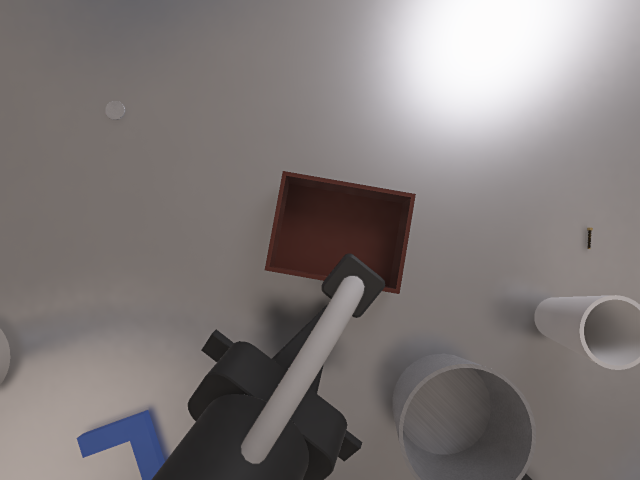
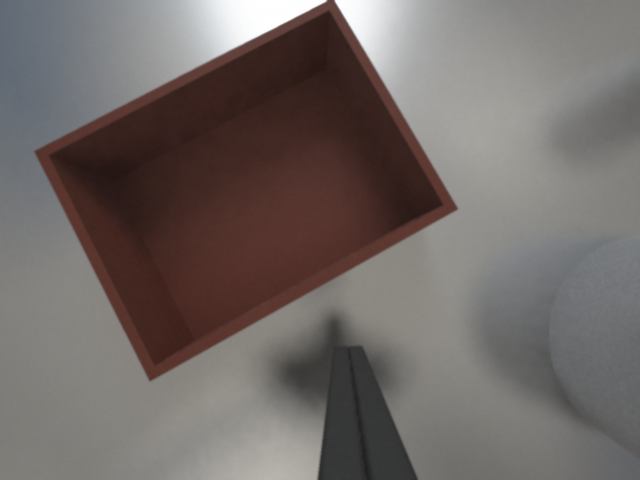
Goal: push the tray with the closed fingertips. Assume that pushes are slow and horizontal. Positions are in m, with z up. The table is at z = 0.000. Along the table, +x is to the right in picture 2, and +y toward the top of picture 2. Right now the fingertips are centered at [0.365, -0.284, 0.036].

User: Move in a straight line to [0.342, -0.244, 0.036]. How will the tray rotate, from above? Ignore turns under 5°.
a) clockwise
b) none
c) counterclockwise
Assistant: b

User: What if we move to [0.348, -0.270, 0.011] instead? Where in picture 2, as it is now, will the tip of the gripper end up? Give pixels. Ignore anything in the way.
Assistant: [305, 313]

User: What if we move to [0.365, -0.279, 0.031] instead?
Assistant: [346, 344]

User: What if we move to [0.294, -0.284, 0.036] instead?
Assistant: [156, 360]

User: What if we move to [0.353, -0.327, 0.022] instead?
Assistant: [315, 459]

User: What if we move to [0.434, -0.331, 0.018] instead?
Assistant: [508, 462]
